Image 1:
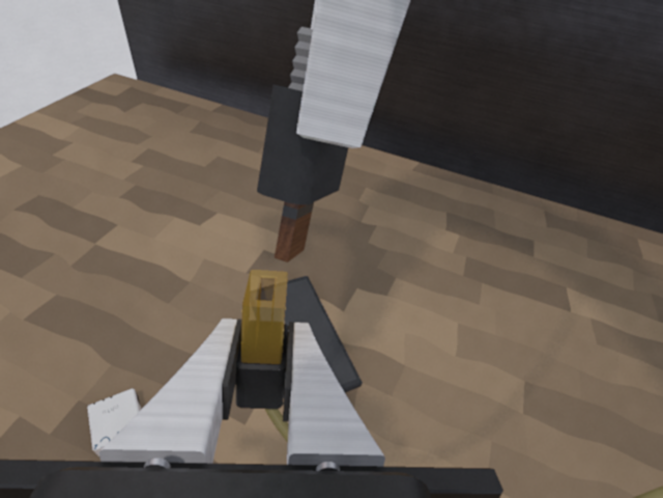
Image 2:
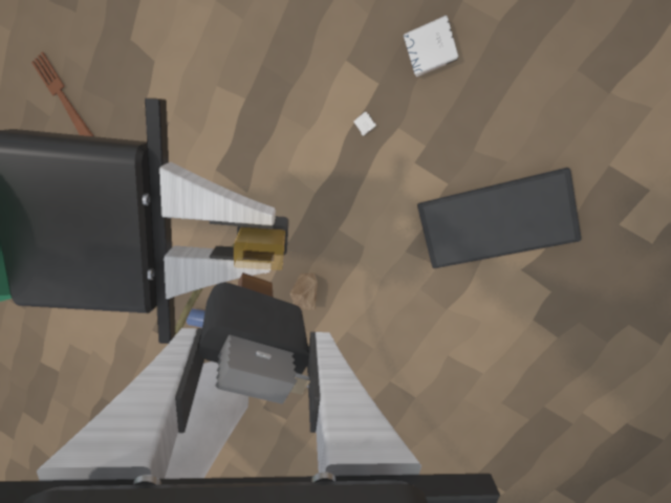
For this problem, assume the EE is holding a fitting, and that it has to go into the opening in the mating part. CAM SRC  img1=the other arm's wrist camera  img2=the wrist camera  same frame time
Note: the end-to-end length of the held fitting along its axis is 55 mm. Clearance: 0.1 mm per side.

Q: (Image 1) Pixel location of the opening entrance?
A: (266, 287)

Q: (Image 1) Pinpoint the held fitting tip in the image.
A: (289, 254)

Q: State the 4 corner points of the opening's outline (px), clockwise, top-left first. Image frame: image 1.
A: (261, 276), (275, 276), (272, 300), (257, 299)

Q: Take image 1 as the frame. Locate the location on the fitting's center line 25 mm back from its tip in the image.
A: (306, 166)

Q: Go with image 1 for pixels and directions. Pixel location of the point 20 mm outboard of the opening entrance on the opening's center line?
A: (269, 224)

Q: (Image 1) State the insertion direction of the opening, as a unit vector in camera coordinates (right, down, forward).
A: [-0.11, 0.89, 0.44]

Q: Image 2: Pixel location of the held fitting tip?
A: (255, 281)

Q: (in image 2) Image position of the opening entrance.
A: (258, 256)

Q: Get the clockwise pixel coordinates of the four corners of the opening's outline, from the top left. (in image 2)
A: (243, 250), (274, 252), (273, 262), (242, 260)

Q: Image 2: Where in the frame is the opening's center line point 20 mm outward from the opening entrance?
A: (254, 276)

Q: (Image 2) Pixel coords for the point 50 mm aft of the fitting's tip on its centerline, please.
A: (256, 372)

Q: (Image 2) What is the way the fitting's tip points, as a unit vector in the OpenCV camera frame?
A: [-0.18, -0.46, 0.87]

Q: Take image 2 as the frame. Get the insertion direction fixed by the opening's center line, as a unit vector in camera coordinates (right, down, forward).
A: [-0.09, -0.36, 0.93]

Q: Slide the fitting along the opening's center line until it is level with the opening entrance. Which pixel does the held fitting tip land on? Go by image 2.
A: (257, 269)

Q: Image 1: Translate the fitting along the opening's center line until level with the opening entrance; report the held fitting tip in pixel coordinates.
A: (287, 288)

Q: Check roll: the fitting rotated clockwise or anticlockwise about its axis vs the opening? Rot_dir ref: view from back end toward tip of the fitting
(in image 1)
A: Clockwise

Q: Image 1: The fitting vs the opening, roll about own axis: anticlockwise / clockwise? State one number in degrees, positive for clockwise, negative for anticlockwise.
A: +22

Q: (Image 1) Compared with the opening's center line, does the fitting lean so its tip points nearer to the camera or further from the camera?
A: Nearer

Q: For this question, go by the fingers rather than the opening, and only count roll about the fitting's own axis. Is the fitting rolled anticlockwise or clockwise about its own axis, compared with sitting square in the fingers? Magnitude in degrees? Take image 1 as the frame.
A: Clockwise, 22°

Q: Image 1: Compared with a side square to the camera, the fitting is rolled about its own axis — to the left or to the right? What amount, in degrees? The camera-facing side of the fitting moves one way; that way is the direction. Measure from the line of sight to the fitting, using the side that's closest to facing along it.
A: Left, 19°

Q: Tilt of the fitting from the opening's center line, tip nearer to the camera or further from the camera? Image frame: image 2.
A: Nearer
